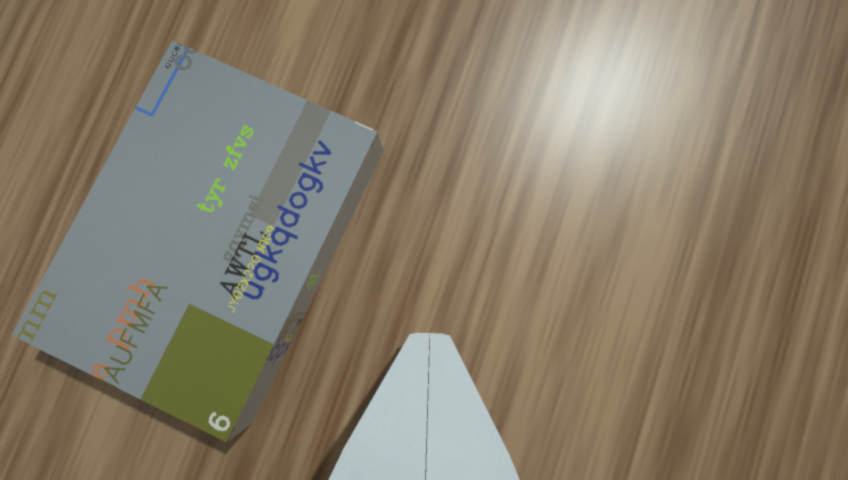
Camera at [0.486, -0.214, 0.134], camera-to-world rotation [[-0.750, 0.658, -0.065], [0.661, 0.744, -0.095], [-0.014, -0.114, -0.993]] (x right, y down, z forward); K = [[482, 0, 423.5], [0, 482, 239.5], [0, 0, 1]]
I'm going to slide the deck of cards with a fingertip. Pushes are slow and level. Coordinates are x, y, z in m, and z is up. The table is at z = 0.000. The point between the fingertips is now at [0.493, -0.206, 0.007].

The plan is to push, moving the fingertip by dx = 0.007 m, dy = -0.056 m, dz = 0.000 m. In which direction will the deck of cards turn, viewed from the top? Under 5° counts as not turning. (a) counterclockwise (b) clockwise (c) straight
a

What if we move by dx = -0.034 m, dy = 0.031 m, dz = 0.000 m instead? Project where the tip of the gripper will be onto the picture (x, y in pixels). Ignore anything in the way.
[608, 340]

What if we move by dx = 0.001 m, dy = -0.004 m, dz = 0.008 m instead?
[415, 330]
